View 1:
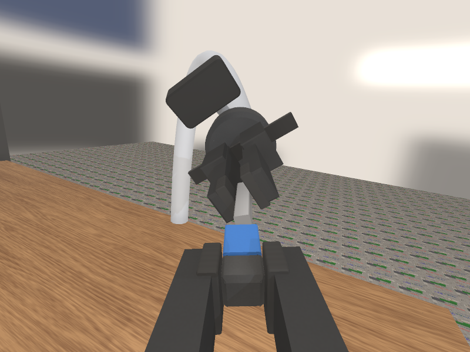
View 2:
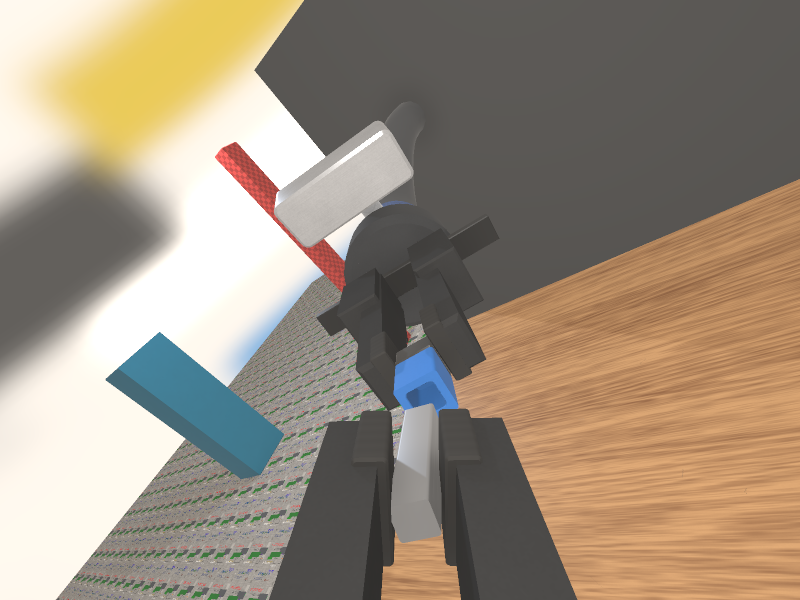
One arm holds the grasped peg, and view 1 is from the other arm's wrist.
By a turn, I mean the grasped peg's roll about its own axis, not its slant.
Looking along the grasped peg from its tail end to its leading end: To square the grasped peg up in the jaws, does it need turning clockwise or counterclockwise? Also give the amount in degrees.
18 degrees clockwise
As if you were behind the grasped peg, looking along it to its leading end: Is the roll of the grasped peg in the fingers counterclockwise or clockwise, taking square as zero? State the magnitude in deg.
18 degrees counterclockwise
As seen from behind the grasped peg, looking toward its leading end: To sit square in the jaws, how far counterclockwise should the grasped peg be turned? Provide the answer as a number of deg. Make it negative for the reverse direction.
-18
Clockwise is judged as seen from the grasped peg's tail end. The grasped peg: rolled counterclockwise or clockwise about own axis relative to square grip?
Counterclockwise
